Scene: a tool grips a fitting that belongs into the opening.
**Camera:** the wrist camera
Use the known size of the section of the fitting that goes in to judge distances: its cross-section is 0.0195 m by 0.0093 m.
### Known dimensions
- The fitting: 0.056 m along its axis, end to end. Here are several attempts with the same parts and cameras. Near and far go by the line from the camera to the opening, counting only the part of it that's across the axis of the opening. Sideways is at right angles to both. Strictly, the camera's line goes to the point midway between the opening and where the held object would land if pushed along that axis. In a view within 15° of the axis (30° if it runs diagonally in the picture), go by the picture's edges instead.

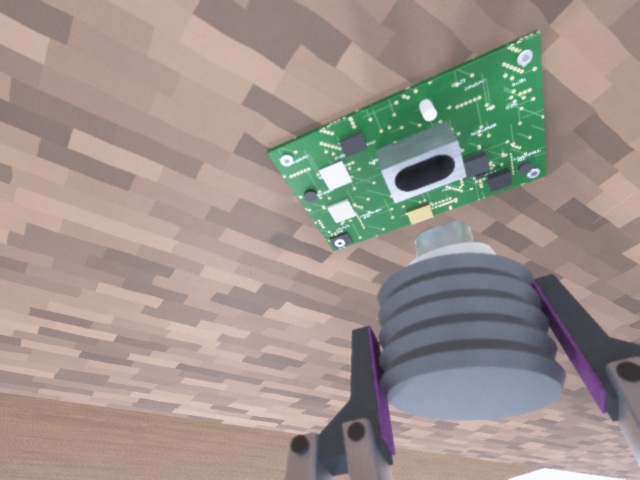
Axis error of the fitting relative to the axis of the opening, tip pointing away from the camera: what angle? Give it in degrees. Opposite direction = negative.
-0.1
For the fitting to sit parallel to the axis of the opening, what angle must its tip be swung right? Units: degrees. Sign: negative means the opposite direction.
-8.7
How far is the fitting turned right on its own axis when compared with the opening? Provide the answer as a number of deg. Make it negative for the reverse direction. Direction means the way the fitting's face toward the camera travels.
-11.6
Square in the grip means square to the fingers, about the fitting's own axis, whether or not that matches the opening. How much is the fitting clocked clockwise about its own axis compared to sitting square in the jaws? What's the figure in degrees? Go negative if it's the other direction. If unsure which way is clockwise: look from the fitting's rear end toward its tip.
-13.6
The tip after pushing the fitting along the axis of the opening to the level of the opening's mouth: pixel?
(427, 198)

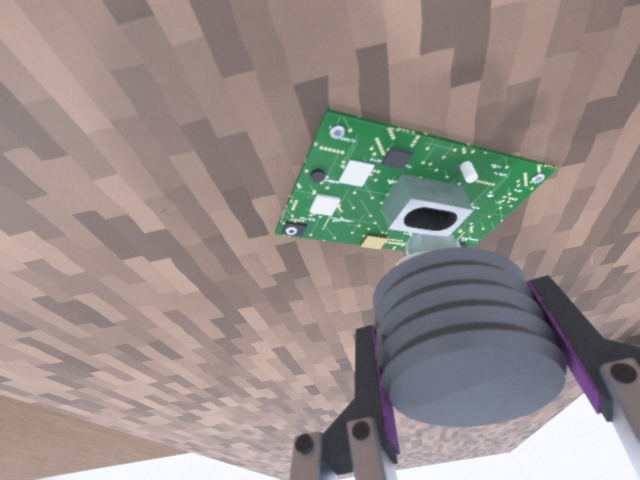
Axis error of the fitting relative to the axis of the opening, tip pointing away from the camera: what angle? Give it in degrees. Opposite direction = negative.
13.4
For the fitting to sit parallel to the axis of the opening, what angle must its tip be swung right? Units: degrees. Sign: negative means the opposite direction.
-2.0
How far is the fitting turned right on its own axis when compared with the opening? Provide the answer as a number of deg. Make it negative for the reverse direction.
-13.5
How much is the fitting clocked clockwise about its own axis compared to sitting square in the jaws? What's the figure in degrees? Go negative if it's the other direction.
28.9
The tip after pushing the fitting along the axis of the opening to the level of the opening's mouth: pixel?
(423, 219)

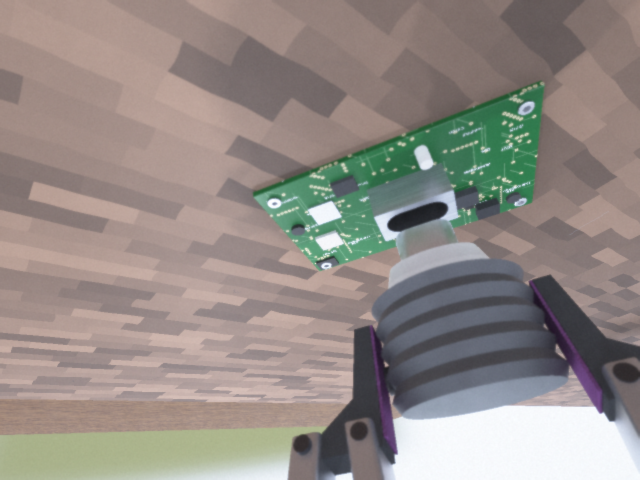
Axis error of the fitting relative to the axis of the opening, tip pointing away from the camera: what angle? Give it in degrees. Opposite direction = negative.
0.0
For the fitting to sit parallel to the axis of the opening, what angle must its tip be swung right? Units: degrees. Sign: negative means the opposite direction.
0.0
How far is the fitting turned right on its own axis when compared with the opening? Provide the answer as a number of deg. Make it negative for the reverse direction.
0.0
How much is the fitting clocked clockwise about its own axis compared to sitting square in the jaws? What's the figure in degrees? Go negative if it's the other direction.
0.0
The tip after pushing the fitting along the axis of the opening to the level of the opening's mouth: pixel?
(417, 217)

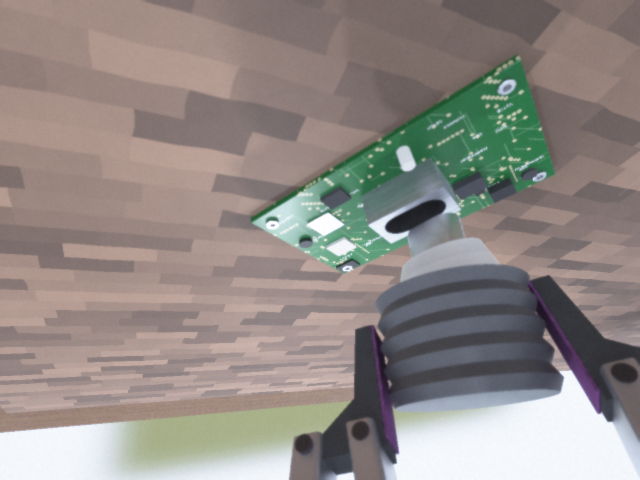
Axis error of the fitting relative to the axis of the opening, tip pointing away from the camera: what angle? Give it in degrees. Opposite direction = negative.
-1.4
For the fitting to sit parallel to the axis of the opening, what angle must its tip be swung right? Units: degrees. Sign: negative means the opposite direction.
-6.8
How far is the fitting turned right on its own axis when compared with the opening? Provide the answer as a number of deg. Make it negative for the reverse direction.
-14.8
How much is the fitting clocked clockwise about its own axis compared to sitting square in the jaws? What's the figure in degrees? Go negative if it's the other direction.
-29.2
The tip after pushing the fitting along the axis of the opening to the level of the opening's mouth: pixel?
(429, 217)

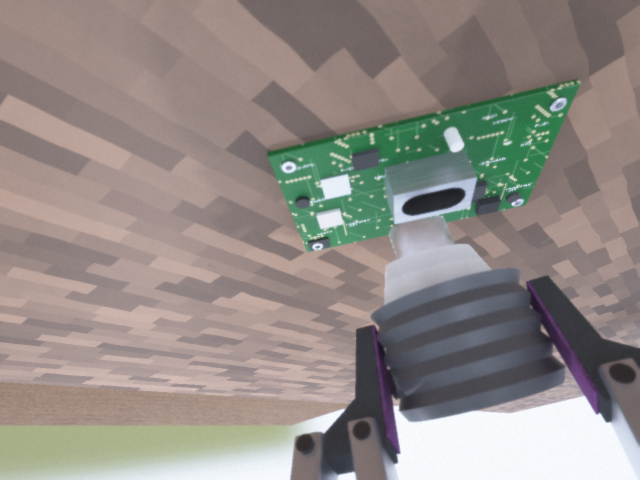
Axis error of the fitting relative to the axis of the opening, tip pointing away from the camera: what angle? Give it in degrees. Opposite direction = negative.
-10.8
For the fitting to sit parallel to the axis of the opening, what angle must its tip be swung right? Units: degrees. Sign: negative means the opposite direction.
1.7
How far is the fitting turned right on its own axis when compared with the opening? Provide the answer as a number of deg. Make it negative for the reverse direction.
11.9
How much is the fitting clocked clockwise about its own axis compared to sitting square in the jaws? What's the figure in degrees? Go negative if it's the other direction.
23.5
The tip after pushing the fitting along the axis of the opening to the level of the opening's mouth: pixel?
(409, 205)

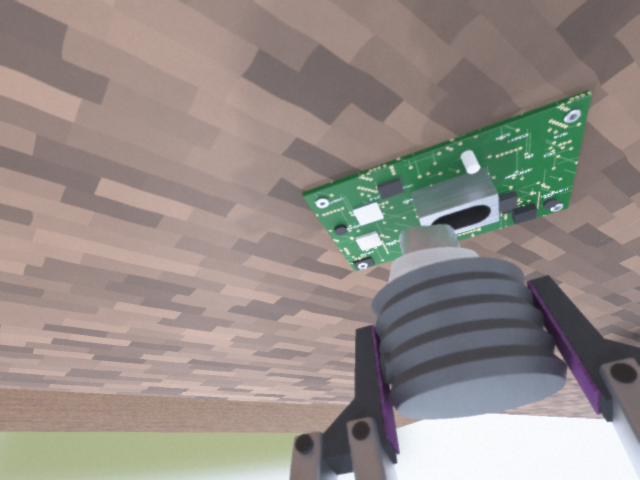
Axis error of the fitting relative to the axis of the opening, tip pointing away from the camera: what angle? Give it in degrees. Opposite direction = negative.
2.1
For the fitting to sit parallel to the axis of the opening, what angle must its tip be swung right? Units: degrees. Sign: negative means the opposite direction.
-0.4
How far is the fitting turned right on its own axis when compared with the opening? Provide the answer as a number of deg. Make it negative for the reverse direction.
22.7
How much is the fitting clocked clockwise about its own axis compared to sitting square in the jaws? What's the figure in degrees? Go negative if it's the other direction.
22.8
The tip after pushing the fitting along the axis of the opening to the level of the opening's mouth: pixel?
(420, 218)

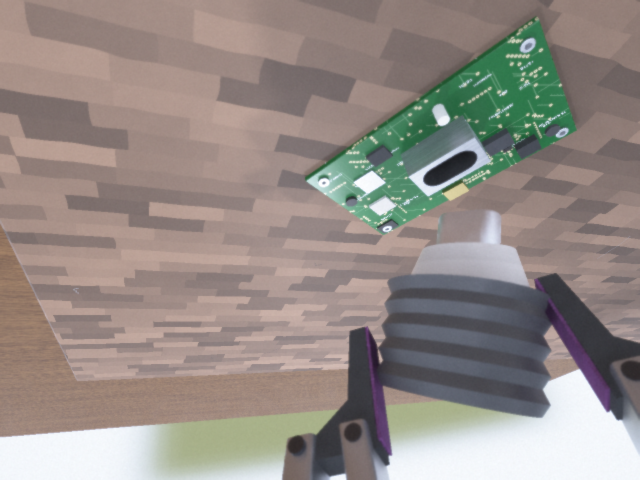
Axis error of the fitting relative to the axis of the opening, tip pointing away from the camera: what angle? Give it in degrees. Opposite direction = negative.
-6.8
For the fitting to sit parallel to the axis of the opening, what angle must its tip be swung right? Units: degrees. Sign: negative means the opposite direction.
-24.7
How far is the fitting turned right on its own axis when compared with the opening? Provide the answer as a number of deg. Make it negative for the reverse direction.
0.0
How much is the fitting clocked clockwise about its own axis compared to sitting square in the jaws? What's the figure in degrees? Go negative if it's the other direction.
-20.1
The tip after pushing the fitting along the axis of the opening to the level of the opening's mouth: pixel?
(439, 149)

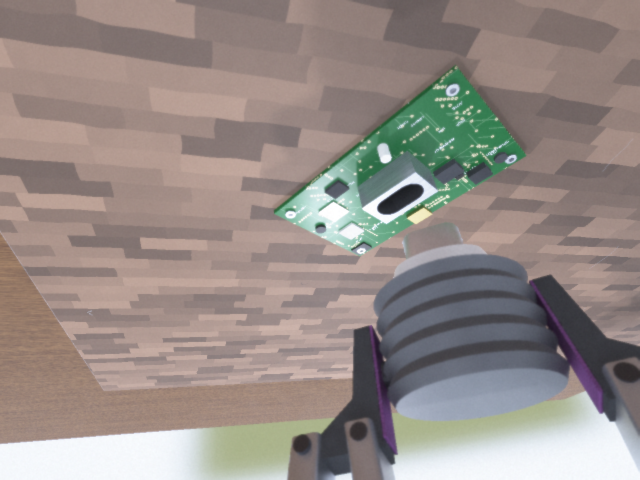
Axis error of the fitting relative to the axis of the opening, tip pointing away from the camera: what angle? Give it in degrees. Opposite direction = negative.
4.7
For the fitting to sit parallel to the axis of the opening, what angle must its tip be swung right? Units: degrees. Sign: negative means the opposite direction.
-2.1
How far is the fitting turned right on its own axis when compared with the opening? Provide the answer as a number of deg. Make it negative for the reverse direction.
22.9
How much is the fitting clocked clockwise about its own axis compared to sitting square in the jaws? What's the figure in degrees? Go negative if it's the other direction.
0.2
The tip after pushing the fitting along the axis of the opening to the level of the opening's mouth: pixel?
(408, 175)
